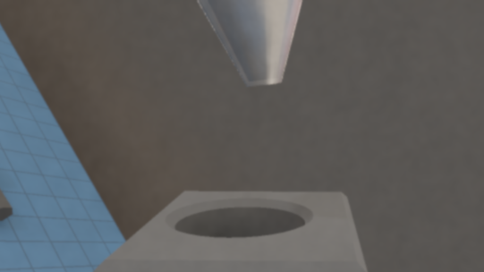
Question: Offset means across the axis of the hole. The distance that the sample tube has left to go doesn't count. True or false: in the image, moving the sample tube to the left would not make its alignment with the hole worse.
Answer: True
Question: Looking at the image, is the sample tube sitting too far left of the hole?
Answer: No
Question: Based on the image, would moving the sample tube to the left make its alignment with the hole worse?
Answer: No
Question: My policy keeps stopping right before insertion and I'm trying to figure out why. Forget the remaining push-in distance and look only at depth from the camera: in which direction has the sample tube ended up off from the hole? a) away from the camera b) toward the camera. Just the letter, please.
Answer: b
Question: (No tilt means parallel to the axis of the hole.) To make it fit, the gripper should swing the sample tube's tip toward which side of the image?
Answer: Left
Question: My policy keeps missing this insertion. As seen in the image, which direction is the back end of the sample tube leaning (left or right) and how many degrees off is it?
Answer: Left, 7 degrees
